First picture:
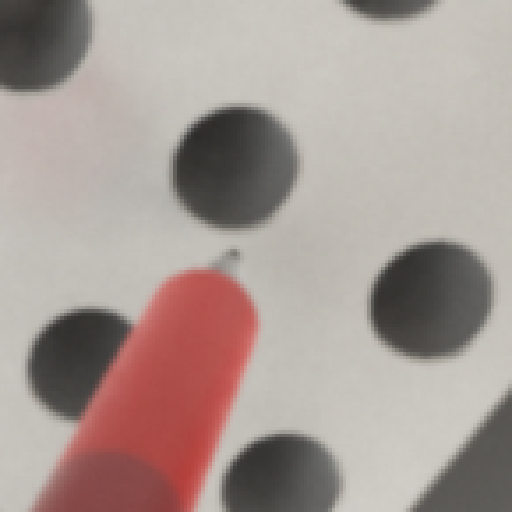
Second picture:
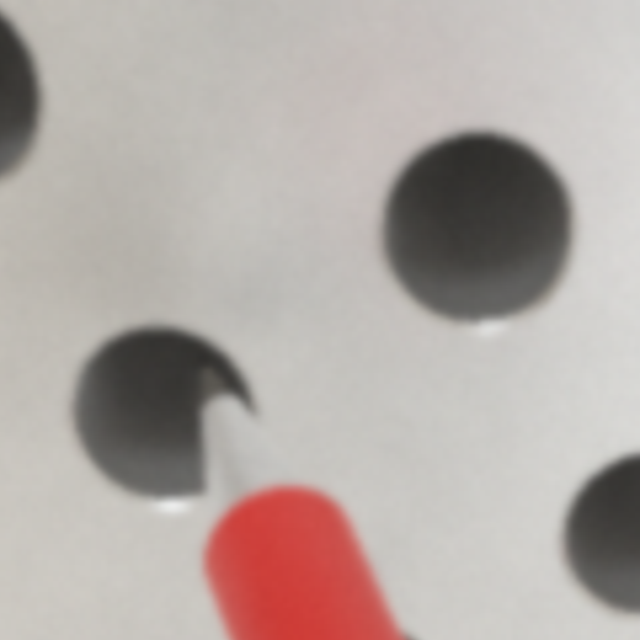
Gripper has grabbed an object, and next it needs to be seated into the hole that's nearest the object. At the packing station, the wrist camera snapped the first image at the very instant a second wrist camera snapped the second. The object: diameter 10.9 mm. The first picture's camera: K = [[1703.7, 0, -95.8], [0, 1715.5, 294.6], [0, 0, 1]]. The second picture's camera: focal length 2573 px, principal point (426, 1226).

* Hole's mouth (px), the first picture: (236, 169)
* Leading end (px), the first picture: (234, 253)
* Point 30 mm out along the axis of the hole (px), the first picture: (294, 252)
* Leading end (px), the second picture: (206, 374)
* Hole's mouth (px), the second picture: (162, 419)
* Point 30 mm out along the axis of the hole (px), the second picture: (128, 599)
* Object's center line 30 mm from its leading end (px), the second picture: (302, 608)
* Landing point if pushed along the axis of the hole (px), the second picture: (211, 339)
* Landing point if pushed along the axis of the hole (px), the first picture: (223, 234)
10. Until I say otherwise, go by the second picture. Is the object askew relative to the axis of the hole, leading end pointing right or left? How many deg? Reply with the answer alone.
Left, 17 degrees
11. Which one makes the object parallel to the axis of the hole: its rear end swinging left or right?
Left
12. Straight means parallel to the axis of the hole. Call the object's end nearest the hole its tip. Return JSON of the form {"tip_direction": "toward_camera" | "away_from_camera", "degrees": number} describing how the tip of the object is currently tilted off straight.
{"tip_direction": "toward_camera", "degrees": 5}
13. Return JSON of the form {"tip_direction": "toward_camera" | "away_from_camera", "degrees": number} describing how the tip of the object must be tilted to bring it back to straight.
{"tip_direction": "away_from_camera", "degrees": 5}
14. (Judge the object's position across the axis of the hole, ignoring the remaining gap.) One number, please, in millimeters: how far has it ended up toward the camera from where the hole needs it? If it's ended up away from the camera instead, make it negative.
+7 mm
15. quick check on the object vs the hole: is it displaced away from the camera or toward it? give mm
toward the camera, 7 mm
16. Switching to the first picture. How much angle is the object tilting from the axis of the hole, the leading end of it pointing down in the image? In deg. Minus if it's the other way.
1
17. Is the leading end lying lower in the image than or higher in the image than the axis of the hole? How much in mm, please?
Lower, 8 mm
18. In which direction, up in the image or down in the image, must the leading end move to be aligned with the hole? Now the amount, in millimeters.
Up, 8 mm
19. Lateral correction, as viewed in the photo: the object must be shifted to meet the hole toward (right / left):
Right
